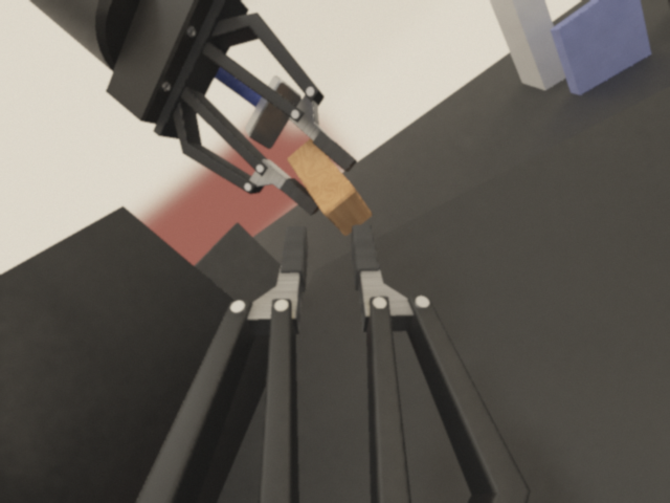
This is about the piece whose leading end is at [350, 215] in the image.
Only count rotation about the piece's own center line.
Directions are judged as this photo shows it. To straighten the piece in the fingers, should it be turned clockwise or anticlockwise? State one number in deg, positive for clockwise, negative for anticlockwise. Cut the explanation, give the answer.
-15

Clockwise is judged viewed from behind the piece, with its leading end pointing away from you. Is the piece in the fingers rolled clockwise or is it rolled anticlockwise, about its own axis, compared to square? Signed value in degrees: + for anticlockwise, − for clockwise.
15

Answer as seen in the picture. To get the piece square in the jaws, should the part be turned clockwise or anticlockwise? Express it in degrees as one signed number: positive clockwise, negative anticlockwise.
-15

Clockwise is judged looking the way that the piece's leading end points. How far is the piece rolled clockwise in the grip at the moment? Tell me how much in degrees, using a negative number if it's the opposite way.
-15
